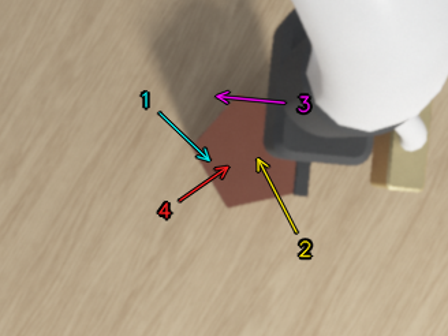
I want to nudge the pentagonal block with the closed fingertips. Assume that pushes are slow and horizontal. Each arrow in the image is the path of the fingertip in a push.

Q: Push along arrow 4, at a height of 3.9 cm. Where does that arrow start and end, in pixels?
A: From (179, 200) to (227, 167)

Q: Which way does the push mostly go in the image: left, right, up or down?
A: right

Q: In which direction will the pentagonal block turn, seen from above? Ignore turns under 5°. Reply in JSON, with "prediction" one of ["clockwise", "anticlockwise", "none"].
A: {"prediction": "none"}
